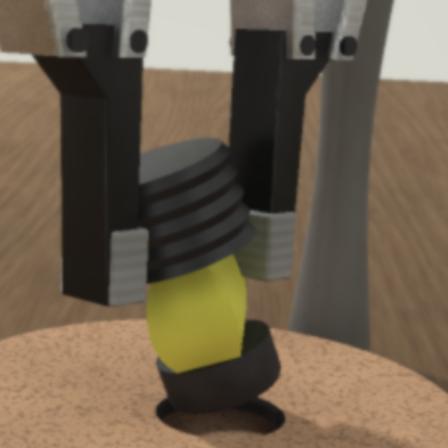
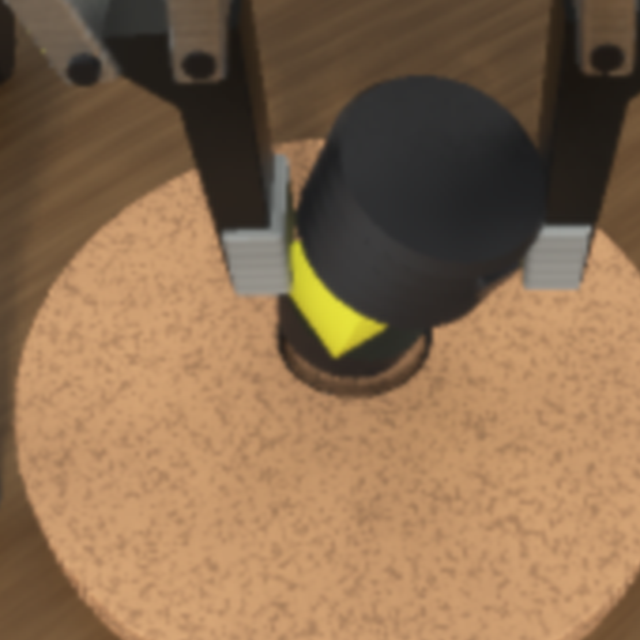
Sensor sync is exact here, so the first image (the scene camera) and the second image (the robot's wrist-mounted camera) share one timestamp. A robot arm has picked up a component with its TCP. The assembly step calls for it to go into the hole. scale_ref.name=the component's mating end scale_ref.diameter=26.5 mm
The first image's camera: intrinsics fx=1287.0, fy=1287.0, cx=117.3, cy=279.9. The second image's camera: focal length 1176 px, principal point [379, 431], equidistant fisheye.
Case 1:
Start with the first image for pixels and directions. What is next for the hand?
Swing the component's back end 21 degrees right and 3 degrees away from the camera, pivoting on its tip. Shift the component 1.0 mm left and 1.3 mm towards the camera. Then push it straight in.

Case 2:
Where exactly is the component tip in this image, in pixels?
[226, 386]

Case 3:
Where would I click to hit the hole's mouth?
[220, 413]

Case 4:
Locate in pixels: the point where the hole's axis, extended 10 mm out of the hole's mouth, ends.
[222, 371]

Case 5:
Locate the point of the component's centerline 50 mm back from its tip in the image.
[156, 180]

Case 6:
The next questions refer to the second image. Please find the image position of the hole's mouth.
[354, 333]

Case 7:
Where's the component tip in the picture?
[345, 314]

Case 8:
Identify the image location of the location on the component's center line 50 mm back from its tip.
[437, 177]

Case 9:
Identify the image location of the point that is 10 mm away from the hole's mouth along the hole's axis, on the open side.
[354, 299]

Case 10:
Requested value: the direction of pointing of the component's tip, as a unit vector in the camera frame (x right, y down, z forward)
[-0.29, 0.31, 0.90]

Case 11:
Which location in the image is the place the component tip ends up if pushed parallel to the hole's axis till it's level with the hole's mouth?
[345, 334]

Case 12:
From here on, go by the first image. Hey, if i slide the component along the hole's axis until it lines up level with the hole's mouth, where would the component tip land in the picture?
[224, 411]
